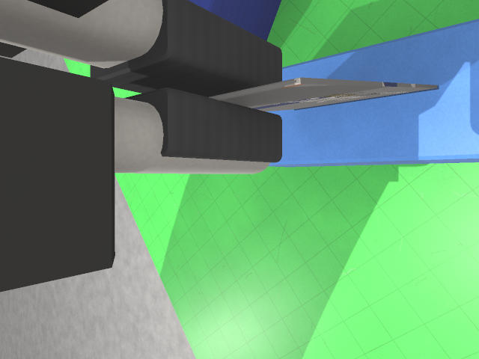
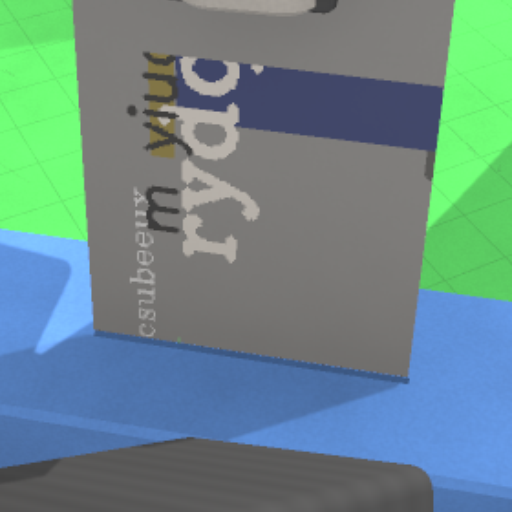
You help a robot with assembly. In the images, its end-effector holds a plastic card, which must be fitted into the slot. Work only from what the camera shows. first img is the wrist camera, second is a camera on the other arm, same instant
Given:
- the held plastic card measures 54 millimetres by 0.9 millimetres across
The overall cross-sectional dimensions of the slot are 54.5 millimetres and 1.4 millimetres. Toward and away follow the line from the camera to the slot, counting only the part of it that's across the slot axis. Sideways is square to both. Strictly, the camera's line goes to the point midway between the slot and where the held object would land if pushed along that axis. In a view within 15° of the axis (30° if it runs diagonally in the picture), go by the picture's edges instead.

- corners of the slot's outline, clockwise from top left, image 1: [296, 106], [435, 85], [435, 89], [296, 110]
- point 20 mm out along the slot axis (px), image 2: [246, 271]

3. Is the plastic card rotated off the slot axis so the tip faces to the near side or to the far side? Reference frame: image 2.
near side

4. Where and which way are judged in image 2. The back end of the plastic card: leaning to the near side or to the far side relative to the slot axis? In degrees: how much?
10° to the far side
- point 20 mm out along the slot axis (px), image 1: [332, 89]
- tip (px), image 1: [355, 98]

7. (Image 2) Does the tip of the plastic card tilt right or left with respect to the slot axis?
left
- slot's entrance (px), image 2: [248, 356]
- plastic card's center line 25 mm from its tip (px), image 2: [251, 225]
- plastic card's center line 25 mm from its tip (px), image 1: [324, 100]
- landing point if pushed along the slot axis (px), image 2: [248, 356]
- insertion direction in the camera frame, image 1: [0.65, -0.01, 0.76]
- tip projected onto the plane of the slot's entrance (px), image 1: [356, 99]
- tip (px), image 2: [248, 352]
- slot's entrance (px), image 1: [356, 99]
